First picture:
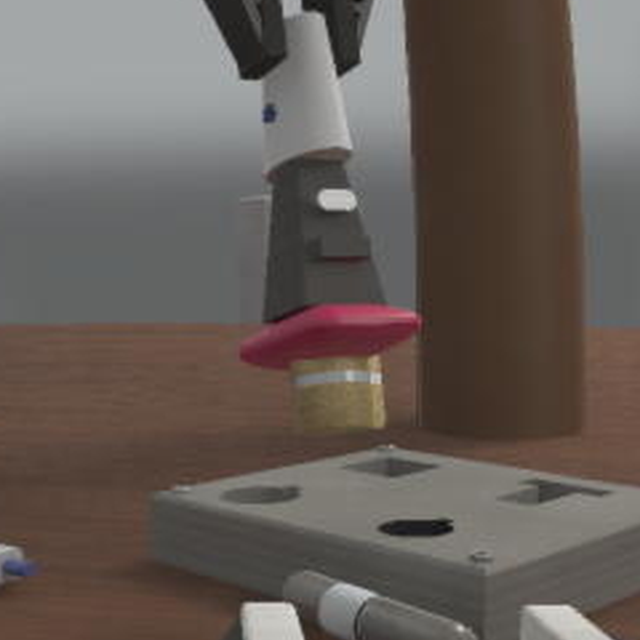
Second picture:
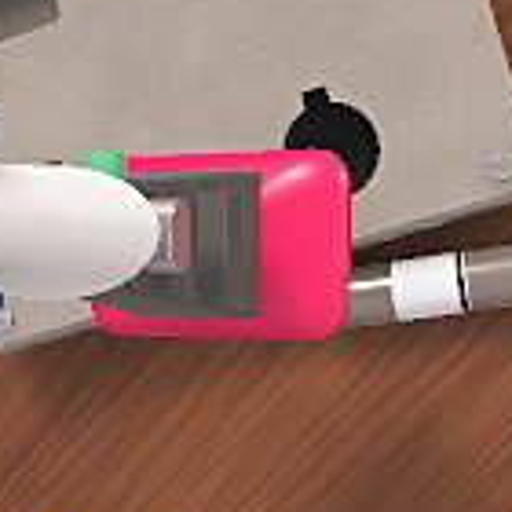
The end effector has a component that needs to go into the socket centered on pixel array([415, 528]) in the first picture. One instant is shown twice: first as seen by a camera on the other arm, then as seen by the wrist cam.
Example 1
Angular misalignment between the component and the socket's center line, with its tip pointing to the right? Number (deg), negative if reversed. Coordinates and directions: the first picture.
5.6
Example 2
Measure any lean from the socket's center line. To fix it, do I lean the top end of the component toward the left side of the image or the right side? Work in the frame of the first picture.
Right side
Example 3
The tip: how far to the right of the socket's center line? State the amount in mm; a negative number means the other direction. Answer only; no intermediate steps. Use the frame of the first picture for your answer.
-17.1
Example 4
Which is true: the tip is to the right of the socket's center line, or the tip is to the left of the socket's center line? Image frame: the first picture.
left
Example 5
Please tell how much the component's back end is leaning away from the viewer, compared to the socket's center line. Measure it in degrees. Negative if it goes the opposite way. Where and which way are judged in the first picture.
13.6
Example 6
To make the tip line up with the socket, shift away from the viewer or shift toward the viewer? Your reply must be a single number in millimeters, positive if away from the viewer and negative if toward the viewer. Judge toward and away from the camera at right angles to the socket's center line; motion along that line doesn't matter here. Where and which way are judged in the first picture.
4.9
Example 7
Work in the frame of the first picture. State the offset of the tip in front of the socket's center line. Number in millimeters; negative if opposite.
4.9
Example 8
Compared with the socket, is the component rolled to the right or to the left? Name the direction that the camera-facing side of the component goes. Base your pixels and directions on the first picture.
left
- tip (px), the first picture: [336, 431]
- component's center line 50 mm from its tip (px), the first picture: [312, 203]
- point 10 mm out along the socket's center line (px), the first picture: [415, 483]
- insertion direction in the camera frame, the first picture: [0.03, 0.98, 0.18]
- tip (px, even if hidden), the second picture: [277, 250]
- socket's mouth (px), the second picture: [330, 151]
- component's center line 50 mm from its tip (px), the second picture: [93, 236]
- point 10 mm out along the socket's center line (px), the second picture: [320, 146]
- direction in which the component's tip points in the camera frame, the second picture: [0.44, 0.00, 0.90]
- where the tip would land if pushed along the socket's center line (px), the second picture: [305, 249]
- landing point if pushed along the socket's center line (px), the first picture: [337, 533]
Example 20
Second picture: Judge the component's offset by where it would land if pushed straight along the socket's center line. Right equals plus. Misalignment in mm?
-4.5 mm
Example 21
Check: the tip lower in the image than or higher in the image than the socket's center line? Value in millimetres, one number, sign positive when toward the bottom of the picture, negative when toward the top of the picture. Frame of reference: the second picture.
17.2
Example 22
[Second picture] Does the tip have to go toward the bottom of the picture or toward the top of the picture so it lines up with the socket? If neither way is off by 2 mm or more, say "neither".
up
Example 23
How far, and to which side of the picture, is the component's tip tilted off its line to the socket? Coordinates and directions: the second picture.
14.5° to the right
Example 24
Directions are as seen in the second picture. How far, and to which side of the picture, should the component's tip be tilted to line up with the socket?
14.5° to the left
